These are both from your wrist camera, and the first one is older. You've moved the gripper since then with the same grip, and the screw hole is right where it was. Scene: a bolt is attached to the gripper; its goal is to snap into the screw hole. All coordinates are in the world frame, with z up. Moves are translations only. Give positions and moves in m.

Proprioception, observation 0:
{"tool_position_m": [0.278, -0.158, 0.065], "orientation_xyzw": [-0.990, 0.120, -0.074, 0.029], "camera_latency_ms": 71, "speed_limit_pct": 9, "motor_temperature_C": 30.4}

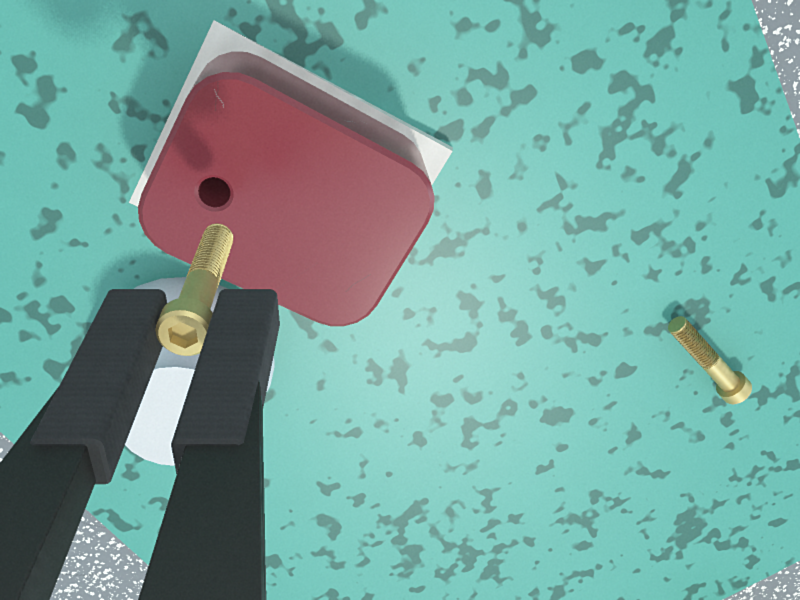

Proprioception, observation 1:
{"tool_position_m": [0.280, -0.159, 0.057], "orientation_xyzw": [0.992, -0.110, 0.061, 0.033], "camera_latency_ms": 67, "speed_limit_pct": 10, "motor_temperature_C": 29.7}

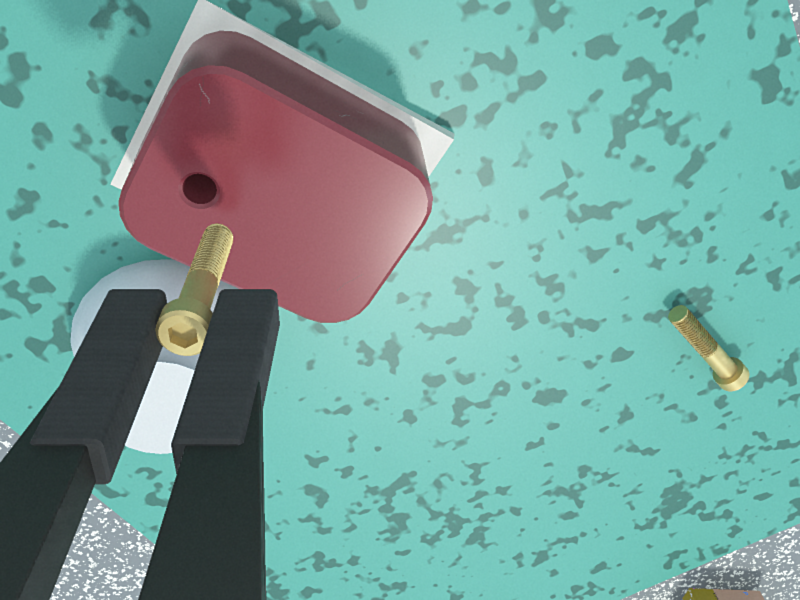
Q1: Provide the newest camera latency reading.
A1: 67 ms
